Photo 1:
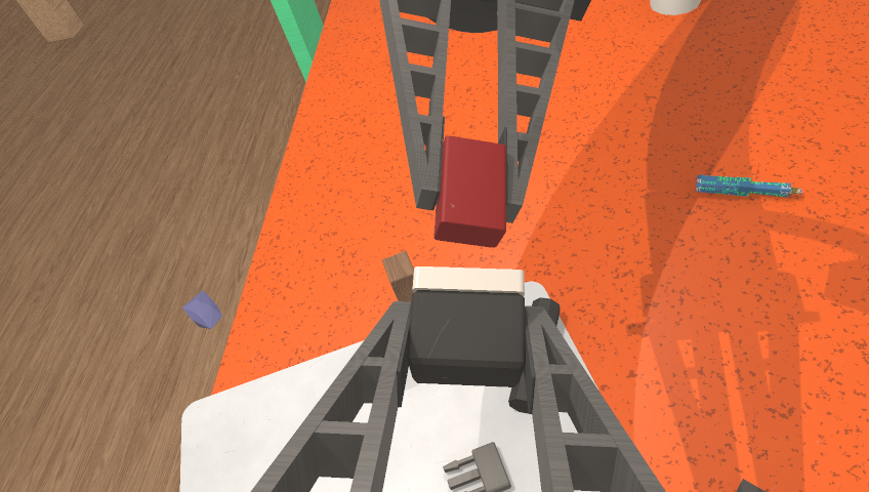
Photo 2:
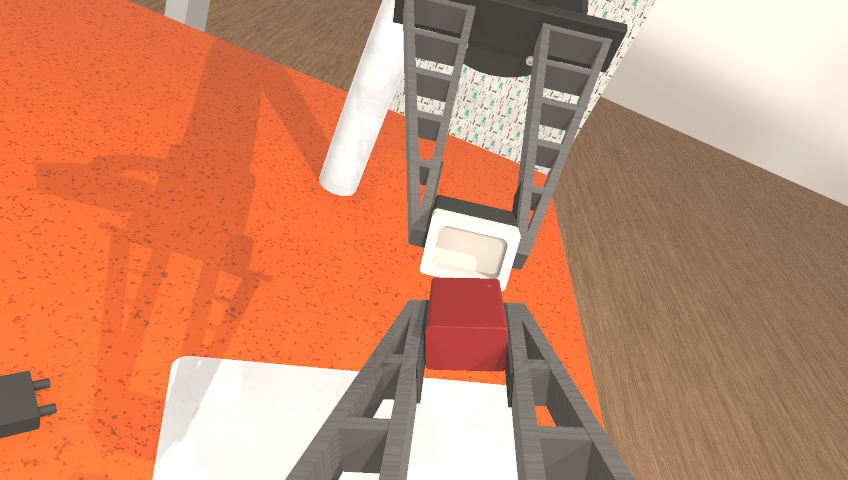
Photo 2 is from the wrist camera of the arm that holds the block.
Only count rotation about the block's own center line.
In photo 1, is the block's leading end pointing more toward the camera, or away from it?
toward

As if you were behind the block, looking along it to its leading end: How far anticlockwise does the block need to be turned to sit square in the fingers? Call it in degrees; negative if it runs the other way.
0

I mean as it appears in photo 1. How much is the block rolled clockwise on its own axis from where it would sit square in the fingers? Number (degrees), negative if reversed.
0
